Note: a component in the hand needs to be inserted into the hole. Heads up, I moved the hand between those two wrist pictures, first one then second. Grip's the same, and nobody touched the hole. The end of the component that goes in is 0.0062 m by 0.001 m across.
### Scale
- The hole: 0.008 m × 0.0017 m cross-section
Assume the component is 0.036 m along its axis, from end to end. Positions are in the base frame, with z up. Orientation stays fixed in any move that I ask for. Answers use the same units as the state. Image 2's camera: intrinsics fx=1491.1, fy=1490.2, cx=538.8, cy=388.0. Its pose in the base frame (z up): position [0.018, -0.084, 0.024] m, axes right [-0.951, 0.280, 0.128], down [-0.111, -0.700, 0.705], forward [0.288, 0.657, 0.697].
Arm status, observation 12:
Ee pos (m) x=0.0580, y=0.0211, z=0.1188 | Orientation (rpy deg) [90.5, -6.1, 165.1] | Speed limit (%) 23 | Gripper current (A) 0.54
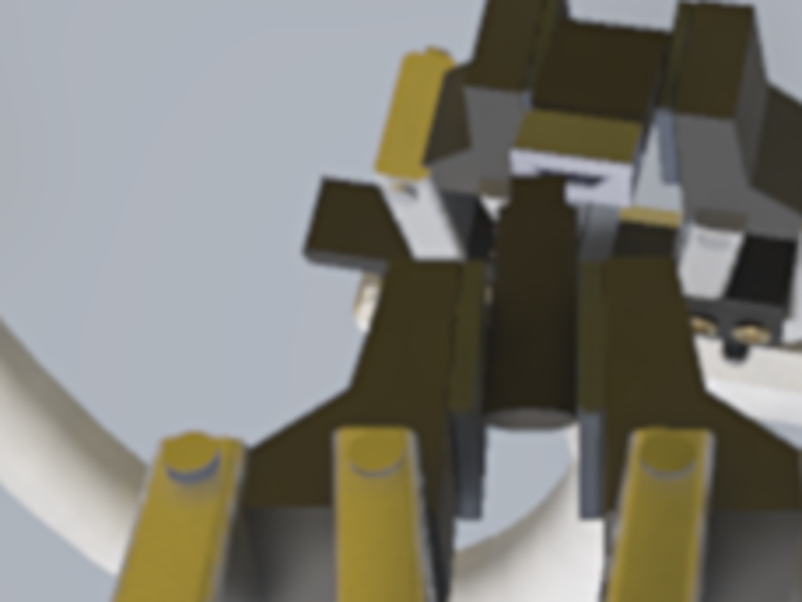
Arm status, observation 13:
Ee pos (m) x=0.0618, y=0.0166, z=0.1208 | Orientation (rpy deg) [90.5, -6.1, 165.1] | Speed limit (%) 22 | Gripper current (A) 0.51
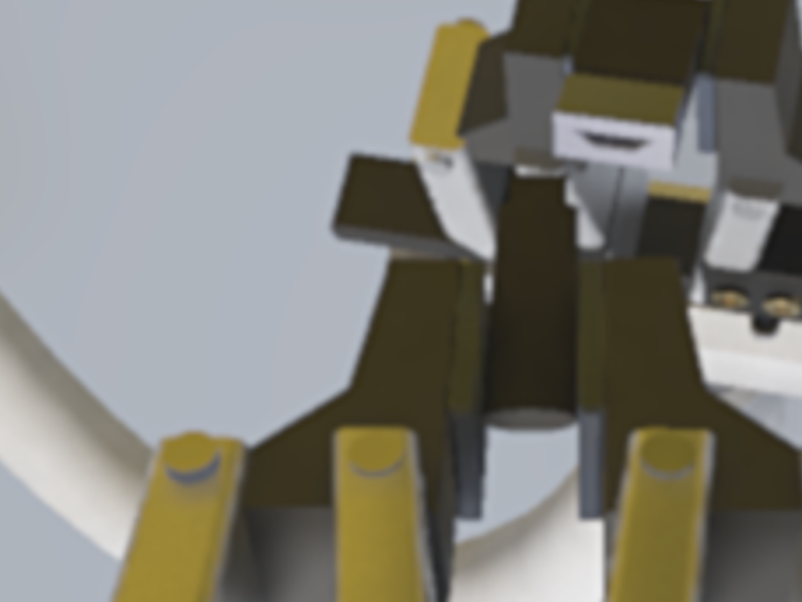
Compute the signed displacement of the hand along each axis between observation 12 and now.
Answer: x=0.0038, y=-0.0045, z=0.0020
